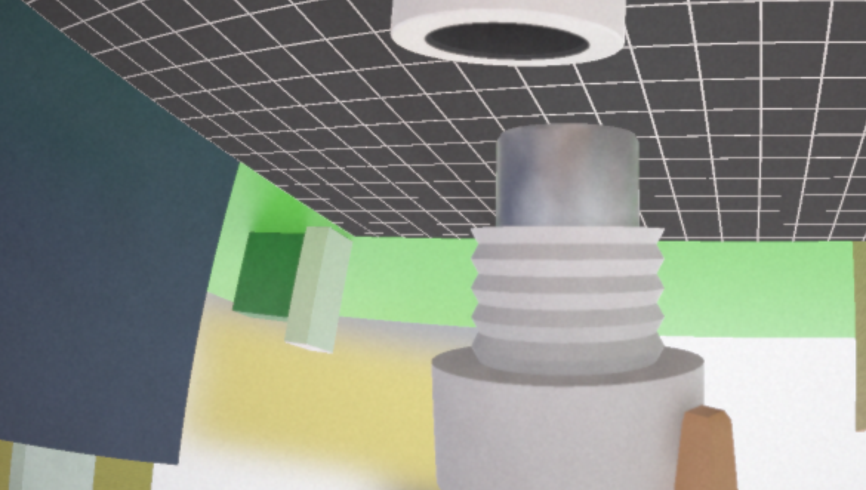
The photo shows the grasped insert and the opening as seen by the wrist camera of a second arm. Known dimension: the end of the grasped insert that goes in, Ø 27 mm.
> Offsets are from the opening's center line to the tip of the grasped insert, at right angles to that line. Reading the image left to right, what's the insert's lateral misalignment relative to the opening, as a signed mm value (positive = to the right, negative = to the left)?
+12.0 mm
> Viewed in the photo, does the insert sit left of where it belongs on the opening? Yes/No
No
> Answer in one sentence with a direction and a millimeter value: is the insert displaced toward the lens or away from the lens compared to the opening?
It is displaced 8.0 mm away from the lens.
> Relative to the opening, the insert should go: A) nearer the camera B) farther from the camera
A
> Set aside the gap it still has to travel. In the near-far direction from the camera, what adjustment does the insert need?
Move it nearer the camera.
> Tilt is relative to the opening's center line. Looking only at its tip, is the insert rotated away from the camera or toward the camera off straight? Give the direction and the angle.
Away from the camera, 5°
